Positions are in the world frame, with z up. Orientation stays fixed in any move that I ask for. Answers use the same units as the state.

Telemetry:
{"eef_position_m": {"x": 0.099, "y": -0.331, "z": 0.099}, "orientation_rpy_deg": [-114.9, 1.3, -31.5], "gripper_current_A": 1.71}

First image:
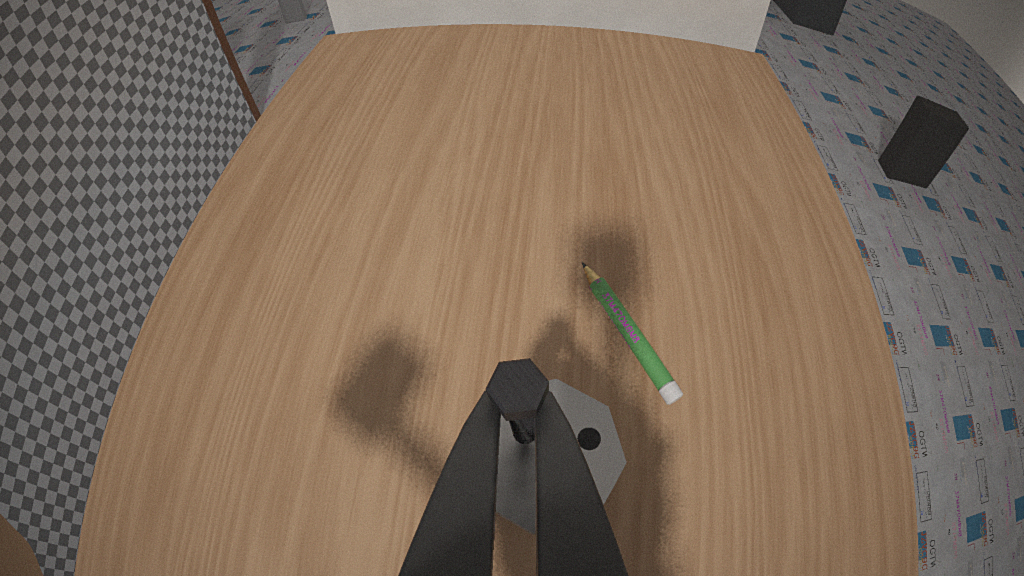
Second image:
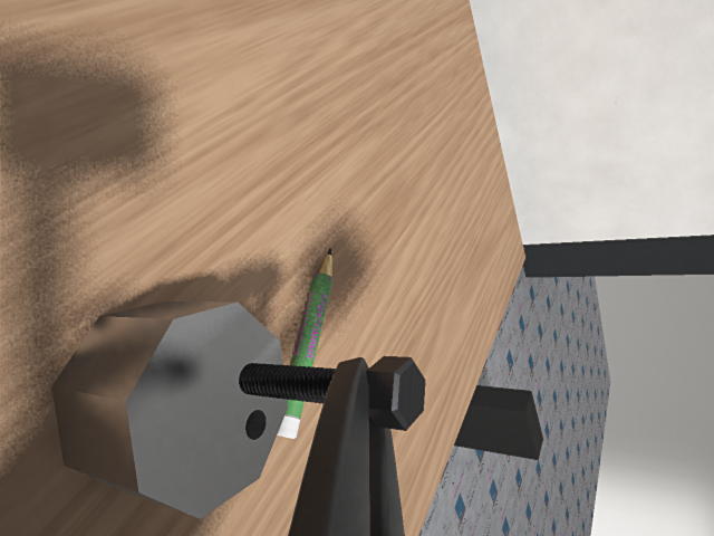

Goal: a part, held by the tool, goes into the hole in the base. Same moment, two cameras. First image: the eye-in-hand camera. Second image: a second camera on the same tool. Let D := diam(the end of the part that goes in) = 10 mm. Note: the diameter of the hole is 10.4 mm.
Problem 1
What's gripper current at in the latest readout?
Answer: 1.71 A

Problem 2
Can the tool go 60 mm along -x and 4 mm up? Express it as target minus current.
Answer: {"x": -0.060, "y": 0.000, "z": 0.004}
